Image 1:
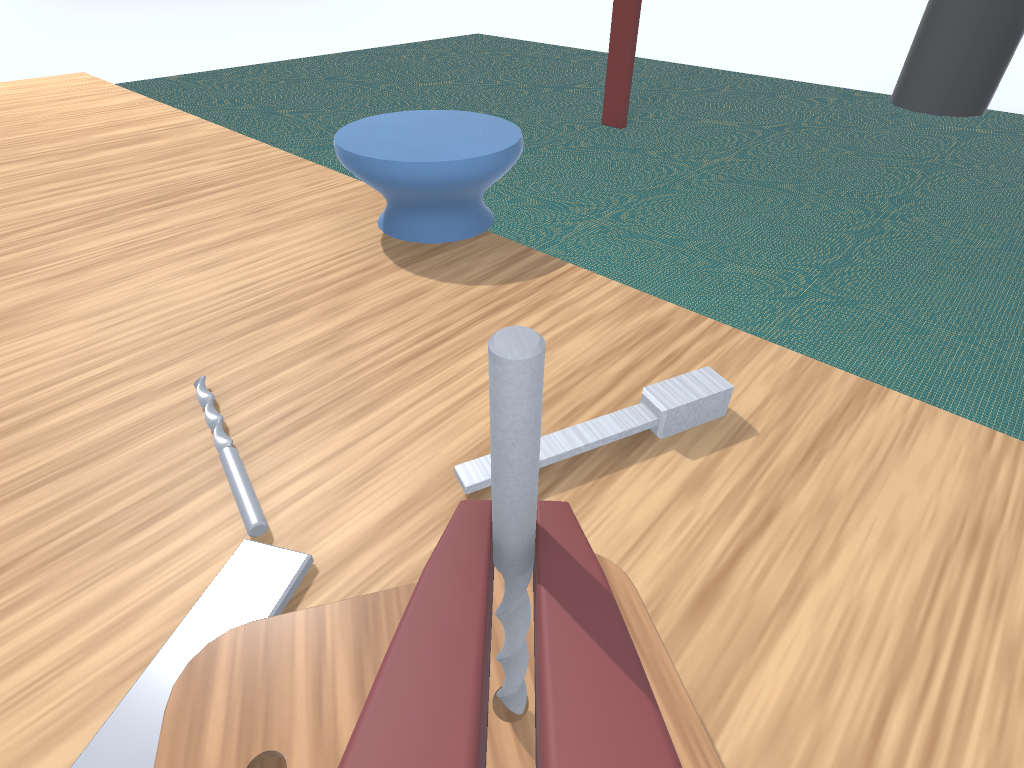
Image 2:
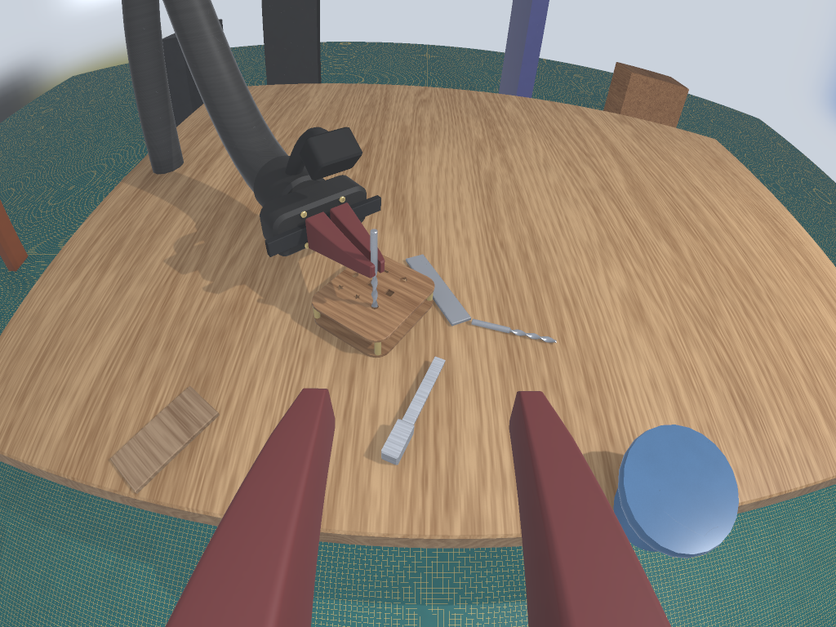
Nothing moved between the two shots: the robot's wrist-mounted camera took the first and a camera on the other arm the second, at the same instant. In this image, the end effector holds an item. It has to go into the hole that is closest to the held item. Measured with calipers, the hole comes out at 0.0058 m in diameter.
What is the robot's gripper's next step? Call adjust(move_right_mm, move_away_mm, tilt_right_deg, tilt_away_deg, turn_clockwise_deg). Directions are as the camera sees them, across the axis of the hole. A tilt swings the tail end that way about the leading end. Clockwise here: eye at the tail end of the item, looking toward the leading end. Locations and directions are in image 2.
adjust(0.1, 0.1, 0, 0, 0)
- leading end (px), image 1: (511, 702)
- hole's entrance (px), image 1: (510, 702)
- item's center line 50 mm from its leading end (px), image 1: (514, 493)
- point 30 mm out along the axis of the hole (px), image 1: (511, 599)
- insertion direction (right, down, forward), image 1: [-0.01, 0.78, 0.63]
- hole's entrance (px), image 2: (374, 306)
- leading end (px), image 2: (374, 306)
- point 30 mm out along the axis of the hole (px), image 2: (374, 276)
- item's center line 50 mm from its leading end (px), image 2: (374, 253)
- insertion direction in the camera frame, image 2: [-0.07, 0.70, 0.71]
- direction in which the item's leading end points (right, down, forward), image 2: [-0.07, 0.70, 0.71]
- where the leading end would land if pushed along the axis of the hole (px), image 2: (374, 306)
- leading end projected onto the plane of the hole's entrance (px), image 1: (511, 702)
